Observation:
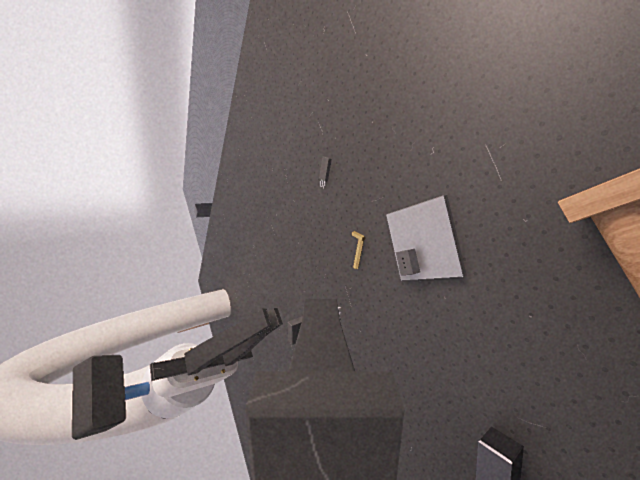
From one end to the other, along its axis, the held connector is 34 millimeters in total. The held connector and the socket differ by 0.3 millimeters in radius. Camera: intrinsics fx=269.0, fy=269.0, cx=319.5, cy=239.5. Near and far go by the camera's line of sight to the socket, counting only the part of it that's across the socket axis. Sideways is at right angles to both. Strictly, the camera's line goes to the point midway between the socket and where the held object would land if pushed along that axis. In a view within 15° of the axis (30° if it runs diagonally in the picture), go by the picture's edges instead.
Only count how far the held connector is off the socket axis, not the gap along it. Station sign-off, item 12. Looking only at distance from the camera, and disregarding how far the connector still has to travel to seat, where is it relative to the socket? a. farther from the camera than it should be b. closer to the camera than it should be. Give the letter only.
b
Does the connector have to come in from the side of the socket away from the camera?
No
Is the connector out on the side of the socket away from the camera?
No
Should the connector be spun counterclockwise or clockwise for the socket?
Counterclockwise
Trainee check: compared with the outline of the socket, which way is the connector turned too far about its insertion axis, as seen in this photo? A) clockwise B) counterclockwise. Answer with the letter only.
A
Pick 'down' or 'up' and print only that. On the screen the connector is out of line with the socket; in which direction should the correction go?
up
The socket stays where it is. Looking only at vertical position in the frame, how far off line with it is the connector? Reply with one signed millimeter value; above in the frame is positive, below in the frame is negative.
-18.8 mm
